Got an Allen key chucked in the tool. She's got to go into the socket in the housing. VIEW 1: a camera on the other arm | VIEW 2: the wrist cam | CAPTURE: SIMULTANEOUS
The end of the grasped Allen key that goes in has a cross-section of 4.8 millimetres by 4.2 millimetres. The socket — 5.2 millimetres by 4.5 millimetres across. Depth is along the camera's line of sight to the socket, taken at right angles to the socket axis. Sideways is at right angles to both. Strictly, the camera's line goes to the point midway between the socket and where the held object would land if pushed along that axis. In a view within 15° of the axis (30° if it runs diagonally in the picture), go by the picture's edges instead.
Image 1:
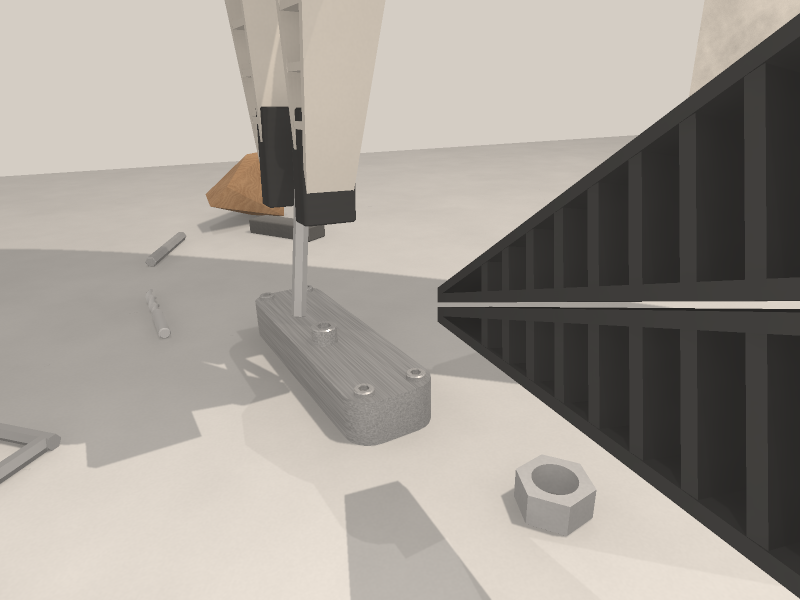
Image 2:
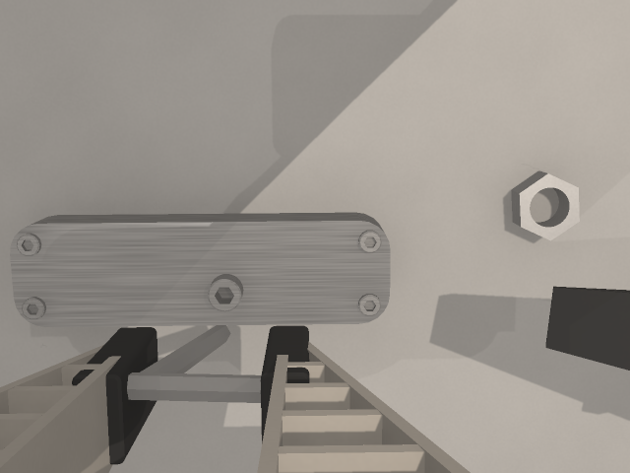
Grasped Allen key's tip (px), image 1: (298, 316)
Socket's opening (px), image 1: (323, 325)
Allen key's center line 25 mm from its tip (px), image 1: (300, 240)
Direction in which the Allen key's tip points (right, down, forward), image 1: [-0.06, 0.98, 0.19]
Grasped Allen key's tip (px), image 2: (221, 333)
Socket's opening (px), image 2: (224, 295)
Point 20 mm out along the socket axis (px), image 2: (215, 318)
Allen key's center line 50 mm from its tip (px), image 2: (160, 374)
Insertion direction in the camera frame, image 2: [-0.01, -0.18, 0.98]
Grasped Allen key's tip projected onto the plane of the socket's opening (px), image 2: (224, 326)
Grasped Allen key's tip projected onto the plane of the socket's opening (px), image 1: (300, 330)

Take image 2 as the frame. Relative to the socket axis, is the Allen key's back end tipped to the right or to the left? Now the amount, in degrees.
Left, 9°

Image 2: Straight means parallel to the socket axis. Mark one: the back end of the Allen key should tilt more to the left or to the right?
right

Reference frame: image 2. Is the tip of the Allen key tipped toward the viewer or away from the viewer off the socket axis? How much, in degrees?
Away, 6°

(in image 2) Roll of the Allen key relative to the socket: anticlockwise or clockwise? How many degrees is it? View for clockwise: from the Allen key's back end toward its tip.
0°

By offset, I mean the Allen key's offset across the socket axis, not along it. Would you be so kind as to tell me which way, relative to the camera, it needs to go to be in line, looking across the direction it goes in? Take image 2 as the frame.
Toward the camera

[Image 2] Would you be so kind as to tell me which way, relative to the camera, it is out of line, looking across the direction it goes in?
Away from the camera
